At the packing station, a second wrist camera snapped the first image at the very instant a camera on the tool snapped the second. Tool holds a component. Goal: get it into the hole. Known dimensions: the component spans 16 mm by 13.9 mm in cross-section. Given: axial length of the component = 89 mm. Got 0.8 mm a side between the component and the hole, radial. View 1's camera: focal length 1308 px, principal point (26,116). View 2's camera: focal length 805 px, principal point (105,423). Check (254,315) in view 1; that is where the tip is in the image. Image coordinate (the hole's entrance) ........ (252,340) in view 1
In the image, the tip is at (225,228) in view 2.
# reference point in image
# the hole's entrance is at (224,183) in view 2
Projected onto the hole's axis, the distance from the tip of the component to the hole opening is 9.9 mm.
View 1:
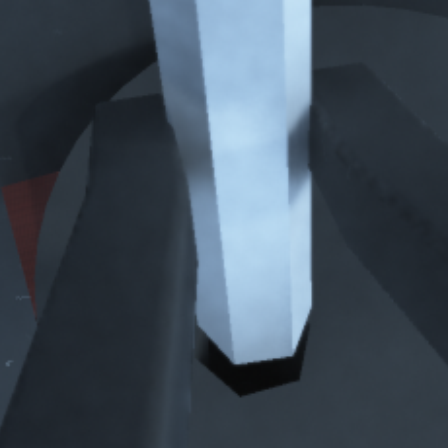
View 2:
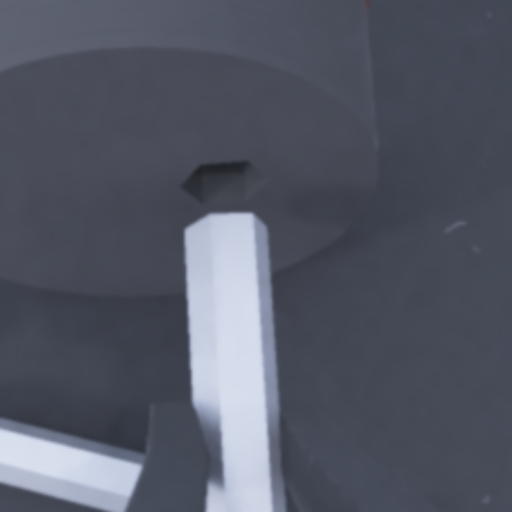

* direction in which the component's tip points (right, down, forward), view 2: [-0.03, -0.99, 0.15]

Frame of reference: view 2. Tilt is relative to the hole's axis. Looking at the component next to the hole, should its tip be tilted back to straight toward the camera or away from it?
Its tip should be tilted back away from the camera.

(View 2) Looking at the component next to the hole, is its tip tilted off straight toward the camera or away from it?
Its tip is tilted off toward the camera.
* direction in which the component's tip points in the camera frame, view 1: [0.17, 0.59, 0.79]
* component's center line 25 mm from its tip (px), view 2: (233,352)
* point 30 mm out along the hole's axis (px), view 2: (229,325)

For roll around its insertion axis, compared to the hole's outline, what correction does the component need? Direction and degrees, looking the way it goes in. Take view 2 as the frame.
Counterclockwise 8°
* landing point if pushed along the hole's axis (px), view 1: (253,342)
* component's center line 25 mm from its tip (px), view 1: (247,222)
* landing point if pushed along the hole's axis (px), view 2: (224,182)

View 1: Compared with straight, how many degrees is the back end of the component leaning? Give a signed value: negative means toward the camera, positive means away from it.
+4°

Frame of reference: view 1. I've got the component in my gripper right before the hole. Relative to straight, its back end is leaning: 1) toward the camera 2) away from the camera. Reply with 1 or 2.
2
